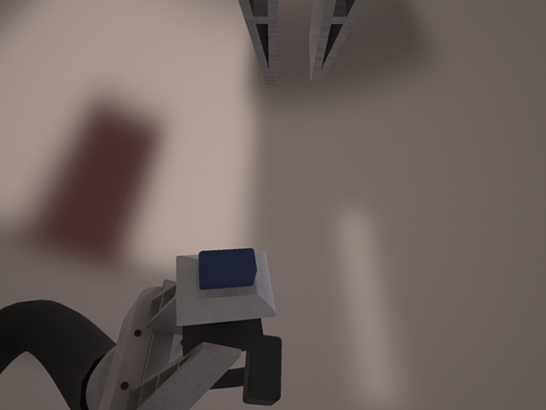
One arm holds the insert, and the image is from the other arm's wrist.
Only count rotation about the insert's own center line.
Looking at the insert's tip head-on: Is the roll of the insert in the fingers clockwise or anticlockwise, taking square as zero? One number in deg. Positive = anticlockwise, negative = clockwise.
11.0
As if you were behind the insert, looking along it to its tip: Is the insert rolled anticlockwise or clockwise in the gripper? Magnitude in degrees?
Clockwise, 11.0°
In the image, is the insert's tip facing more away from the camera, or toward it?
Toward
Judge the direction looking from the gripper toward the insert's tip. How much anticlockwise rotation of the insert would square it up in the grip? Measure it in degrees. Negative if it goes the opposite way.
11.0
